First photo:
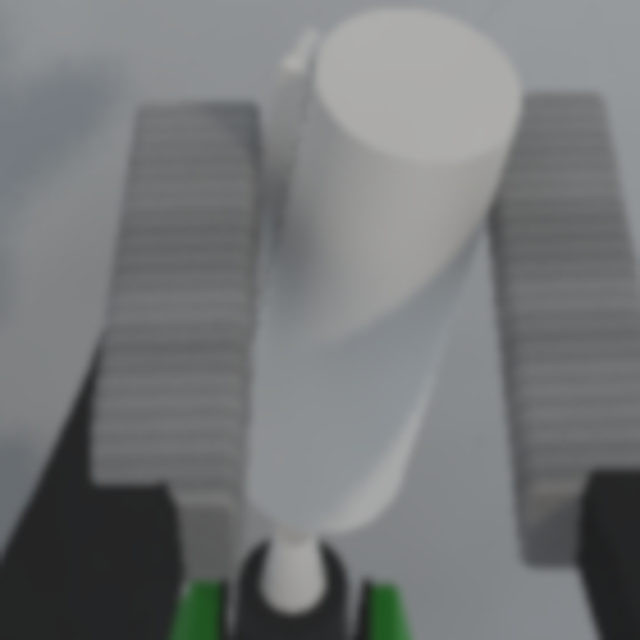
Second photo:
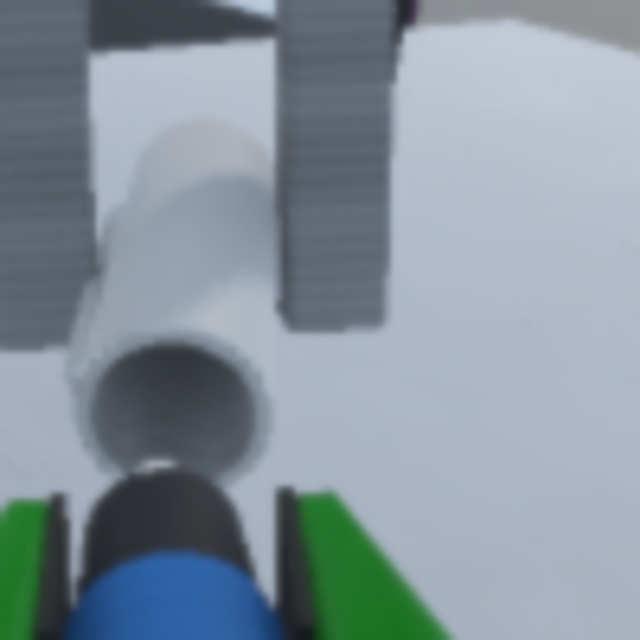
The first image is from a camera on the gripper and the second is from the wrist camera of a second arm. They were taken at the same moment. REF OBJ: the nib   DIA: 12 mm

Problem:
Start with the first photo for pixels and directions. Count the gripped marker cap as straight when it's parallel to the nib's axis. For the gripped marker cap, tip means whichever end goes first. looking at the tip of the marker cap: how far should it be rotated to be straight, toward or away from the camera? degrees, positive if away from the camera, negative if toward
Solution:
-4°
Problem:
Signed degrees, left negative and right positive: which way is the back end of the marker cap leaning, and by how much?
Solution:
+7°
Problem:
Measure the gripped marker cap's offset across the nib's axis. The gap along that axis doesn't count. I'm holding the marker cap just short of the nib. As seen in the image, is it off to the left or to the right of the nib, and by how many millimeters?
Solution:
To the right, 1.6 mm
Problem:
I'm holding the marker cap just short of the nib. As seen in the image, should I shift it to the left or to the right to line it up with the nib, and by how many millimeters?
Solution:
To the left, 1.6 mm
